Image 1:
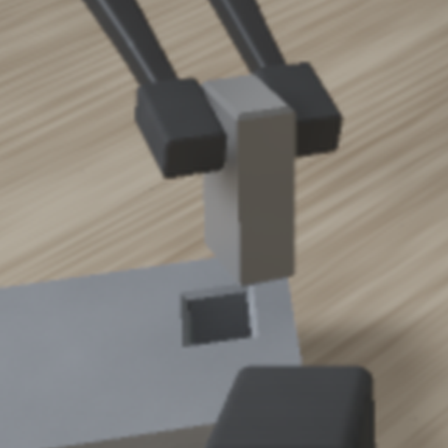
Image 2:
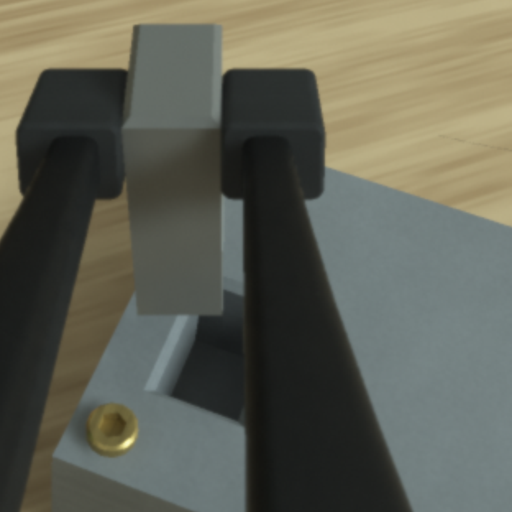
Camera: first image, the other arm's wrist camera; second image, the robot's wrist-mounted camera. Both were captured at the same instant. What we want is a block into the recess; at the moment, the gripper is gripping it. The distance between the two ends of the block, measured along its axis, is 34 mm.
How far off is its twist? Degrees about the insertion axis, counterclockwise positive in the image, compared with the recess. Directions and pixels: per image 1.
+18
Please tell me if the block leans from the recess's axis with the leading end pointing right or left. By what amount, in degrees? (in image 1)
Left, 7 deg
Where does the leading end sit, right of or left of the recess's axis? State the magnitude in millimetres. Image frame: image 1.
Right, 7 mm
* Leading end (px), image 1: (249, 263)
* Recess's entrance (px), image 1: (218, 313)
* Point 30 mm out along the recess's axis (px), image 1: (194, 170)
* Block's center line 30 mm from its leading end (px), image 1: (246, 112)
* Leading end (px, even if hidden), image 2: (182, 263)
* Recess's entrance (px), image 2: (220, 343)
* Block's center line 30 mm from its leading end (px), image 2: (175, 92)
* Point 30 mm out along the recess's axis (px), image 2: (246, 196)
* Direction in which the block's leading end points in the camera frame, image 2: [0.00, 0.79, 0.61]
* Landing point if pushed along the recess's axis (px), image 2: (176, 312)
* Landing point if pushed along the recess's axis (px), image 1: (257, 313)
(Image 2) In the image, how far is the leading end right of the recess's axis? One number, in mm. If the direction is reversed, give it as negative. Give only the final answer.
-7
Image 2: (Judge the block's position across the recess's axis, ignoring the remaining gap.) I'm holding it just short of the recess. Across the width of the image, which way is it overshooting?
To the left.
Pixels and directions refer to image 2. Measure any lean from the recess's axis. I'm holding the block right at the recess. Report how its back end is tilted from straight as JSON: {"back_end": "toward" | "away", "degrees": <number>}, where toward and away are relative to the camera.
{"back_end": "away", "degrees": 2}
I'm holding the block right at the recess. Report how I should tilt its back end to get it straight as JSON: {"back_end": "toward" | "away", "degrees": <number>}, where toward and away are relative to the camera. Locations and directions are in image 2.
{"back_end": "toward", "degrees": 2}
